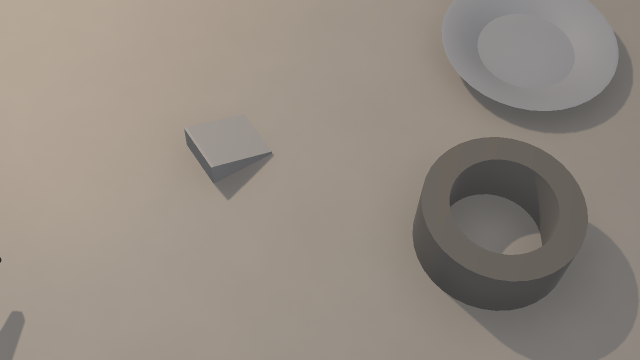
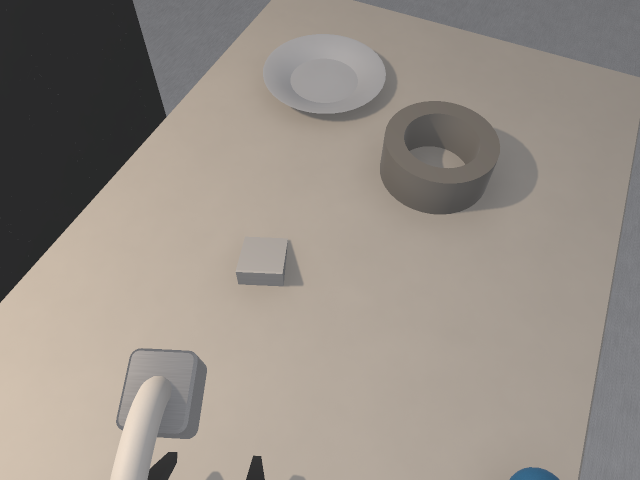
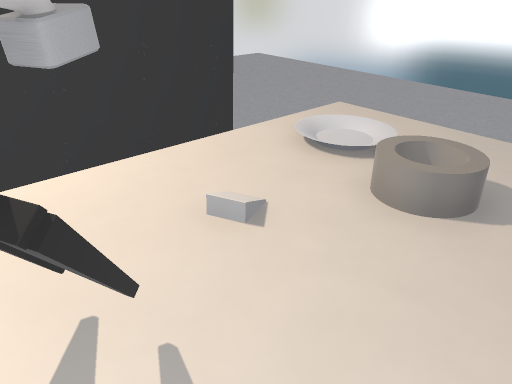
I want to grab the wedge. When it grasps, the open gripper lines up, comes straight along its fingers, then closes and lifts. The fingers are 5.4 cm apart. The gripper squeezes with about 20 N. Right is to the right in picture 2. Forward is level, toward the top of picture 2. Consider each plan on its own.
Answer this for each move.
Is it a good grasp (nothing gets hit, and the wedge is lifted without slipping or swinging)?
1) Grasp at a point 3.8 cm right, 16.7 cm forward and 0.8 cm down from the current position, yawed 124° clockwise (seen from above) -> No
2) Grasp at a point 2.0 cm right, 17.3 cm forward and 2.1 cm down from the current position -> Yes
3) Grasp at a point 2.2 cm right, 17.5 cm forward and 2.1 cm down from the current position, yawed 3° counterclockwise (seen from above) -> Yes
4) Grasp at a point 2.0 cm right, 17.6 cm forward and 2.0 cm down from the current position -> Yes
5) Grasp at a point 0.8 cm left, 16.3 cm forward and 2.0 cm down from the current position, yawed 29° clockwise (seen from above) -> No
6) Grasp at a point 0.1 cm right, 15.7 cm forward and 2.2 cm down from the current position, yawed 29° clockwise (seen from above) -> No
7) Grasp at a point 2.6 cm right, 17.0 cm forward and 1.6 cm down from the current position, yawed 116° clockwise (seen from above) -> No
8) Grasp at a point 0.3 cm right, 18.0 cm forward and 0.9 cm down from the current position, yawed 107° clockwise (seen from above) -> No
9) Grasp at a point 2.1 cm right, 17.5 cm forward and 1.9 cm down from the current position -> Yes
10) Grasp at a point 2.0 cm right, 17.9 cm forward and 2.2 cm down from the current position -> Yes
